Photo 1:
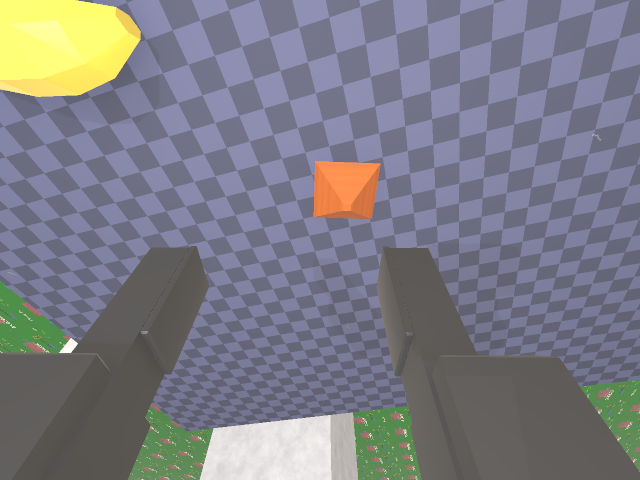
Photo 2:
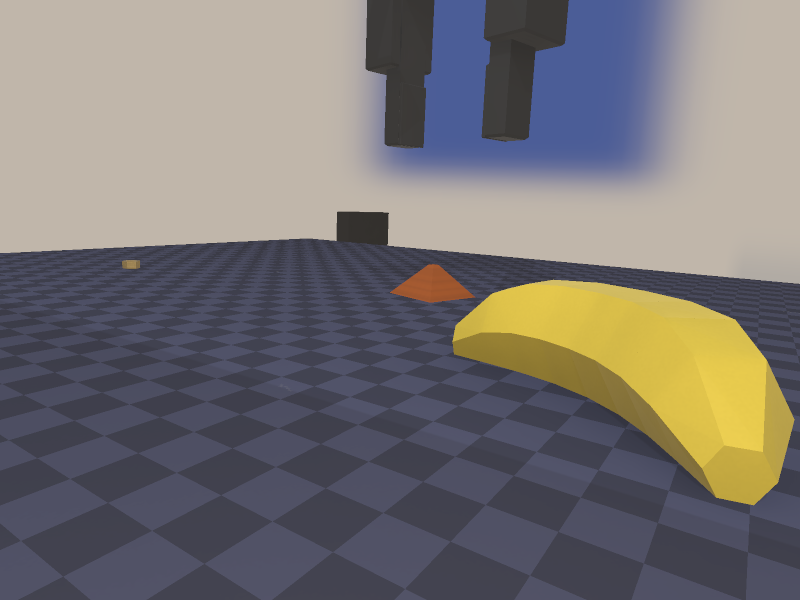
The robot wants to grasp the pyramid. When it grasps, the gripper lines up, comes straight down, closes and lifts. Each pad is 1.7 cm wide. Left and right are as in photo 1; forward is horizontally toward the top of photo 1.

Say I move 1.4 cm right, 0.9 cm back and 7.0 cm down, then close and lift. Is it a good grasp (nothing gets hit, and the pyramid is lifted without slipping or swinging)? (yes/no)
no

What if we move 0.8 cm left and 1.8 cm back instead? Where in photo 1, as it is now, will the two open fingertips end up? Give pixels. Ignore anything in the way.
(193, 305) and (350, 305)

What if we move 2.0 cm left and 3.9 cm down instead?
(186, 205) and (317, 205)

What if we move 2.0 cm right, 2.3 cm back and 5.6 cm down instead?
(286, 229) and (395, 229)

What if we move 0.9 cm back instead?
(210, 287) and (376, 288)
